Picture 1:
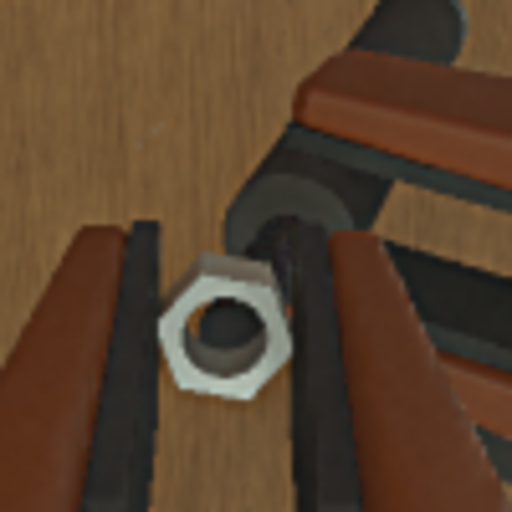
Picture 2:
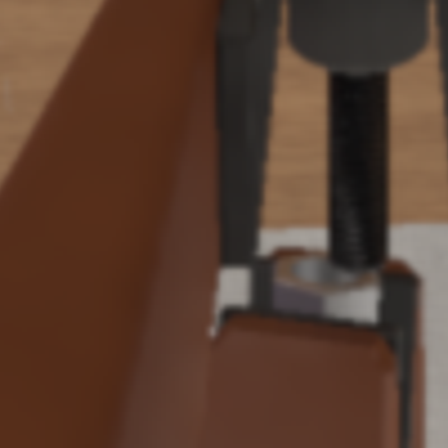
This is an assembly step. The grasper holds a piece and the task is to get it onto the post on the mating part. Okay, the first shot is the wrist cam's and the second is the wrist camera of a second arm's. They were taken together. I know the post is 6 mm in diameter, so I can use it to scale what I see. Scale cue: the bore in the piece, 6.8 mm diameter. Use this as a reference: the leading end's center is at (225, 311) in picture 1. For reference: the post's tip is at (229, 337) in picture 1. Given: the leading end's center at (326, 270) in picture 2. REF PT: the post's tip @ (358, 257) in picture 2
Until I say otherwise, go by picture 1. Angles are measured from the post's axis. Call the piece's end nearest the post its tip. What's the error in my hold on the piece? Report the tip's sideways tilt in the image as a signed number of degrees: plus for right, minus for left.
-14°
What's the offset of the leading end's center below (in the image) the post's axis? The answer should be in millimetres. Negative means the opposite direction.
-3.0
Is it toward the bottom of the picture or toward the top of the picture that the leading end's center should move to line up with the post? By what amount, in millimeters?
3.0 mm down
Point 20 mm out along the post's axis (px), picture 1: (158, 454)
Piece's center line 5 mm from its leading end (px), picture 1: (224, 337)
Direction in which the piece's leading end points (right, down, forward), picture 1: [0.00, -0.21, 0.98]
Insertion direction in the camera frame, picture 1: [0.25, -0.21, 0.94]
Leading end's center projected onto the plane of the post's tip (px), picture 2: (326, 254)
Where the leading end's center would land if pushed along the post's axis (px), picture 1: (230, 303)
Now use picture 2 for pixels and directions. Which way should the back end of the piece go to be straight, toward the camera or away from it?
Away from the camera, by 14°.
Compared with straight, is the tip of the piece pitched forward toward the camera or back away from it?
The tip is pitched back away from the camera.
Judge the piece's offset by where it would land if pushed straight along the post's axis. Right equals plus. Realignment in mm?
3.0 mm
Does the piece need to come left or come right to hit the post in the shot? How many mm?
Right, 3.0 mm
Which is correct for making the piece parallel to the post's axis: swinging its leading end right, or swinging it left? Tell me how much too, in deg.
3° left
